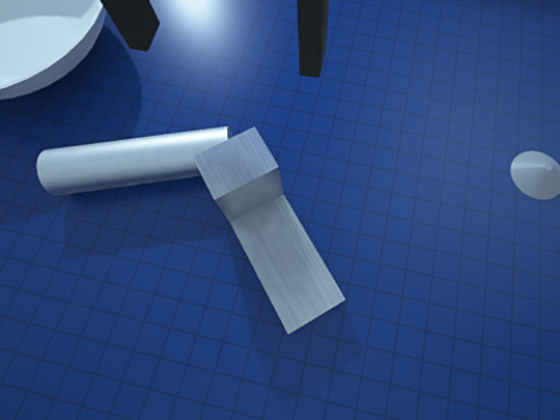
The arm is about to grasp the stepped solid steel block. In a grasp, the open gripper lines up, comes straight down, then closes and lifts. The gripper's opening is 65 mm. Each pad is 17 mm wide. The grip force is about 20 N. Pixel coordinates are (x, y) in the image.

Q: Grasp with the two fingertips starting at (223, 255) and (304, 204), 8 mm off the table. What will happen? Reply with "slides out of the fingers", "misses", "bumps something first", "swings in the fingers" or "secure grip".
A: secure grip
